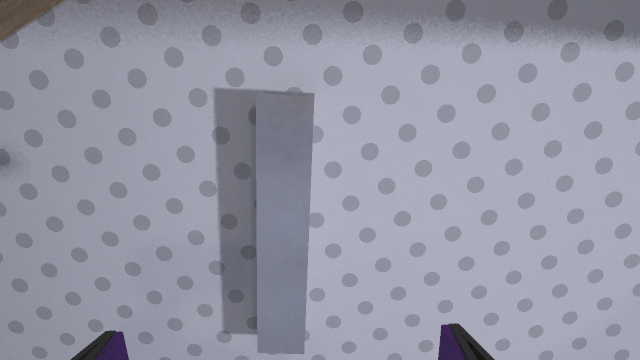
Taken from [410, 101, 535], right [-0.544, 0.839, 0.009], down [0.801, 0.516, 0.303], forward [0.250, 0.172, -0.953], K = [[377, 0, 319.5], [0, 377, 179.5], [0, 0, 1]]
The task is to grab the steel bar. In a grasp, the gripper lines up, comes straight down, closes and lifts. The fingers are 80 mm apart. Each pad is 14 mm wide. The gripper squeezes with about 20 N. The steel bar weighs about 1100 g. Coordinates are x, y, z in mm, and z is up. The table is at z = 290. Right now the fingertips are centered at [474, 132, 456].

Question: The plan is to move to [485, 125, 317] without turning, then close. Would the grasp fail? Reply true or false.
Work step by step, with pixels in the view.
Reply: Open fingertips: [218, 193] and [349, 190]
Their height above the table: 27 mm
Way in: clear.
Between the pads: nothing. They close 4 mm short of it.
Answer: true
